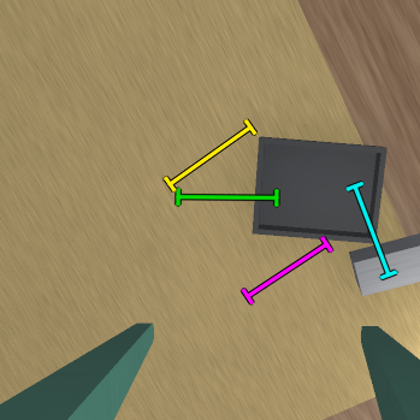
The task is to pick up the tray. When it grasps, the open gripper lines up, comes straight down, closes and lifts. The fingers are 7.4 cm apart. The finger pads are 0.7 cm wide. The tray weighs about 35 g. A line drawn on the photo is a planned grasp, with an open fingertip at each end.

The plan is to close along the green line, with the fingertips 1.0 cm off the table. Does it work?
Yes.
